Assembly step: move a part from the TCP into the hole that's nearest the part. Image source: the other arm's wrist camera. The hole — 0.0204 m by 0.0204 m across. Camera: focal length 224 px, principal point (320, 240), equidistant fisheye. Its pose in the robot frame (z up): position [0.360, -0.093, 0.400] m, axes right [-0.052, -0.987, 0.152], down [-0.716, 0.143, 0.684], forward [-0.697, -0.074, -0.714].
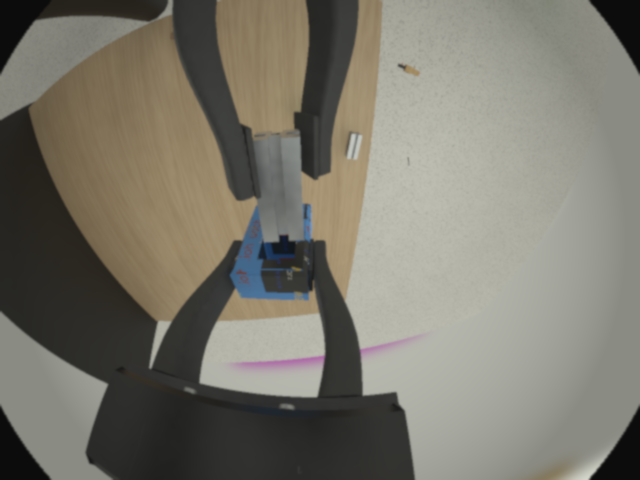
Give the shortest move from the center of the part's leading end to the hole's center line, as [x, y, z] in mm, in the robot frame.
[0.3, 5.1, -0.9]

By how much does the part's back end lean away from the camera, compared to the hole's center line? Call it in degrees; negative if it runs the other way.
4

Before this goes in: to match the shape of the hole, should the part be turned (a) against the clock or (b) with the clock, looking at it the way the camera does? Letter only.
b

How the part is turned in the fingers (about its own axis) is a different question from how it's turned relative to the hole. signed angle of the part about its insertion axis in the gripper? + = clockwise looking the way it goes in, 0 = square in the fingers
+28°

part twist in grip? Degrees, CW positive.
+28°

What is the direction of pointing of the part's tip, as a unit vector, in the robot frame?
[-0.99, 0.07, 0.10]

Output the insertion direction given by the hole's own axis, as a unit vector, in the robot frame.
[-1.00, 0.06, 0.04]

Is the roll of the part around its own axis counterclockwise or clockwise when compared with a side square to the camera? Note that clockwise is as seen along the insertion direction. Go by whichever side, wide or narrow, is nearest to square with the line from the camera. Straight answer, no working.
clockwise

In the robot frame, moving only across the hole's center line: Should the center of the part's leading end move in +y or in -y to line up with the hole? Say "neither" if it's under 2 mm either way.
+y

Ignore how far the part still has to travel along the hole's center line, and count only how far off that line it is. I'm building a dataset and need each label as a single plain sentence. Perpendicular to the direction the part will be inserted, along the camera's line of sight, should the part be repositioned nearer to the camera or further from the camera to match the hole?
It should be repositioned further from the camera.
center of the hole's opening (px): (277, 246)
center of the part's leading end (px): (284, 229)
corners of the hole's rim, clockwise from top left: (263, 234), (297, 234), (294, 259), (257, 259)
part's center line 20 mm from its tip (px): (280, 195)
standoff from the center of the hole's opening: 12 mm
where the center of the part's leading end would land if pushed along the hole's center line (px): (286, 246)
